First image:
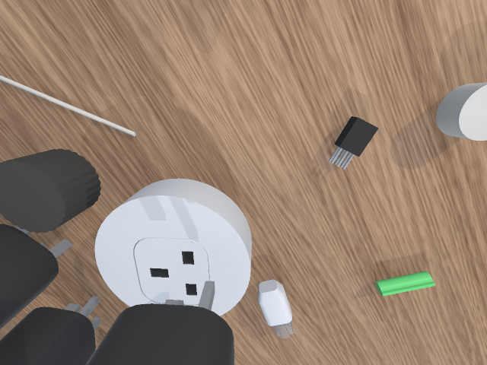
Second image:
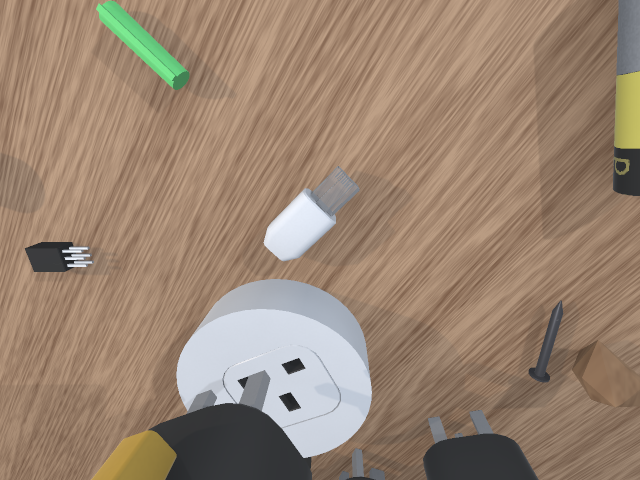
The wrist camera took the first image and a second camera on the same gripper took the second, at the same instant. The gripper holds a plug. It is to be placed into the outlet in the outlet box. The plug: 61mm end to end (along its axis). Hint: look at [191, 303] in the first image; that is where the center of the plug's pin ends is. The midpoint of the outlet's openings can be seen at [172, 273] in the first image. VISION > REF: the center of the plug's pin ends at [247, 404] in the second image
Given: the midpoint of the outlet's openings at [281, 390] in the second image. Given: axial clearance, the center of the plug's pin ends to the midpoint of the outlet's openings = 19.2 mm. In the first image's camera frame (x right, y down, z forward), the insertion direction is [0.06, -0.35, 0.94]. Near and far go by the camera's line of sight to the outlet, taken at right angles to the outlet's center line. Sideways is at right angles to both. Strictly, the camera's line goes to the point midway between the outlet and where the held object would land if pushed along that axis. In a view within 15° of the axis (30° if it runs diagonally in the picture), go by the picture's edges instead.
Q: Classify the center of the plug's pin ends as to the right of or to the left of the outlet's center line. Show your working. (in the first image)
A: Leading end at [191, 303], outlet at [172, 273]
Gap along the axis ≈ 19.2 mm
Pushed straight in, it lands at [201, 273]
Its miss has a component of 26.2 px to the right
Scale that way ≈ 1.83 px/mm
Offset = 26.2 / 1.83 = 14.3 mm
Answer: right

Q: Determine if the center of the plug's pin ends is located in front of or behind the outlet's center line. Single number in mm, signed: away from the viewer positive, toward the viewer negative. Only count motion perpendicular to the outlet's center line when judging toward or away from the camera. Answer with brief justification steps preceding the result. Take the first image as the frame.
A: The first image: leading end at [191, 303], outlet at [172, 273]
The second image: leading end at [247, 404], outlet at [281, 390]
Let g be the gap along the axis, d the offset away from the first image's camera, and s the offset to the right in the first image
s ≈ 14.3 mm
In the first image it looks 8.3 mm out along the axis: 0.73 g + 0.69 d - 0.05 s = 8.3
In the second image it looks -10.9 mm across the axis (right is positive): 0.96 d - 0.28 s = -10.9
Solving: g = 19.1 mm, d = -7.2 mm
Answer: -7.2
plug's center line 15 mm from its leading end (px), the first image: [181, 335]
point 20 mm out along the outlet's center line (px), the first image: [157, 304]
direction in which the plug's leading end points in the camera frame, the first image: [0.06, -0.35, 0.94]
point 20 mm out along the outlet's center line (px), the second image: [271, 434]
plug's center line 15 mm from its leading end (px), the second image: [233, 446]
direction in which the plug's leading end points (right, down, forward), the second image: [0.06, -0.35, 0.94]
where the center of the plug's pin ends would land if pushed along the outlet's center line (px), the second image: [260, 364]

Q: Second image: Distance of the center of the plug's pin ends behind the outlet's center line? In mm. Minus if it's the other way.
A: -11.1

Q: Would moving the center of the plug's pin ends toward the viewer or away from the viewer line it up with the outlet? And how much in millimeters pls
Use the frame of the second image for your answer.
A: 11.1 mm away
